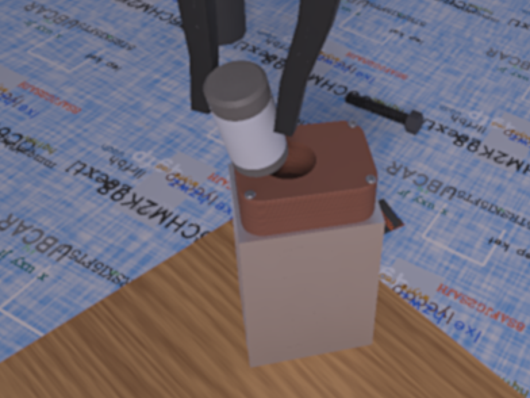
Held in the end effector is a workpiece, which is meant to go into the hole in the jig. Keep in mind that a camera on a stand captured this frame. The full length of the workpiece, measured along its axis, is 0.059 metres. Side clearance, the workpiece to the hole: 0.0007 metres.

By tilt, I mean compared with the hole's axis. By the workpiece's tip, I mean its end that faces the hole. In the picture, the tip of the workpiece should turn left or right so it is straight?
left
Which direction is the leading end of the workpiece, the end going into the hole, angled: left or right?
right
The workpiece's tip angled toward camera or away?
away
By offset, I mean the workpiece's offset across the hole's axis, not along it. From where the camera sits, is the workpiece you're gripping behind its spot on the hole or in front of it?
In front
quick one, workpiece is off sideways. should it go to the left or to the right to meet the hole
to the right
